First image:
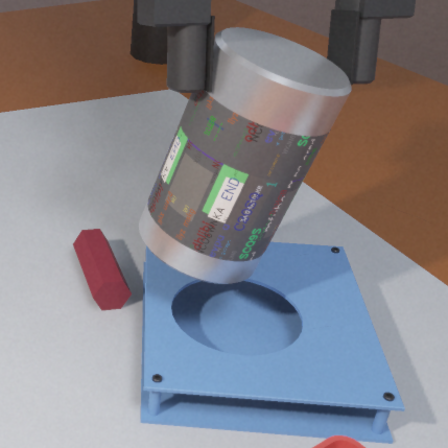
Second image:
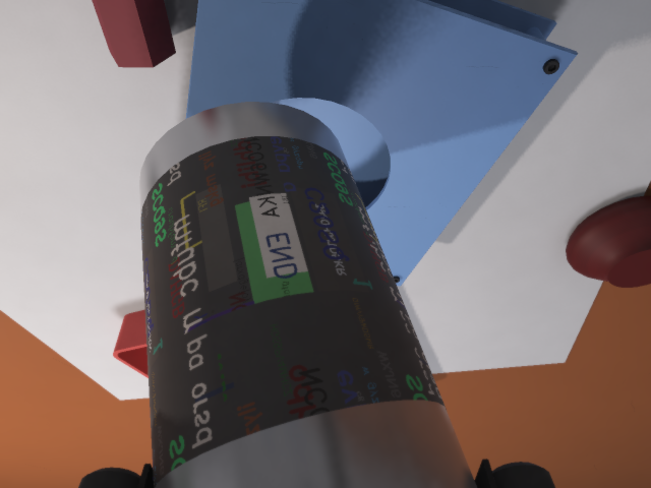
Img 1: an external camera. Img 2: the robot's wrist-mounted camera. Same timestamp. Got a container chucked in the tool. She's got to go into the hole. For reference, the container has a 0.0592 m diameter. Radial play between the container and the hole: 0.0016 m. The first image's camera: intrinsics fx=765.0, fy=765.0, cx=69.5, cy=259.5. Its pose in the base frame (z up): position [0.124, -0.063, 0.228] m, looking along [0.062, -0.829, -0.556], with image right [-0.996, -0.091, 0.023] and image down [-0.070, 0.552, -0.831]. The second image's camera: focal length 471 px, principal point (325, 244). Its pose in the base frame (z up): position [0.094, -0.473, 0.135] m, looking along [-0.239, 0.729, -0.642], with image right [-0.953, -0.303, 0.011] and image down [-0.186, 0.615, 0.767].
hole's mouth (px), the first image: (236, 312)
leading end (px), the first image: (195, 246)
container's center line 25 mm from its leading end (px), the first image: (216, 203)
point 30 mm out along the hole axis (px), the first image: (245, 260)
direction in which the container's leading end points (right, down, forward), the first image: [-0.28, 0.78, 0.56]
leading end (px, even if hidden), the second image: (246, 180)
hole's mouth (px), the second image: (305, 172)
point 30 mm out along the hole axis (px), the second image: (303, 234)
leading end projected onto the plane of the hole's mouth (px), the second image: (254, 126)
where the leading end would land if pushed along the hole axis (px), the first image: (189, 291)
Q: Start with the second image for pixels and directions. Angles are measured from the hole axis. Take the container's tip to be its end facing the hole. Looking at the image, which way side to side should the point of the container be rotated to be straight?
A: Right
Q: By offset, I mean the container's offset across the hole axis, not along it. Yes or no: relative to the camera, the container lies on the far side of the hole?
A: No
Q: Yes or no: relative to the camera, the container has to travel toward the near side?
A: No
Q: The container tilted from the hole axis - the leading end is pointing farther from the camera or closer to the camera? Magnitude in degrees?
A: 3° closer
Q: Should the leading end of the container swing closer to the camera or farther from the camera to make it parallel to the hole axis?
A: farther
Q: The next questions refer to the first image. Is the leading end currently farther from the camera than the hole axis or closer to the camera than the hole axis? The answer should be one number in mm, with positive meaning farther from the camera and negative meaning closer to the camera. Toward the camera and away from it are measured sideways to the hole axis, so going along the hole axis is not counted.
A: 11.1
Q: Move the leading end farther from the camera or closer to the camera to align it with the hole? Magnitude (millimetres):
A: 11.1 mm closer
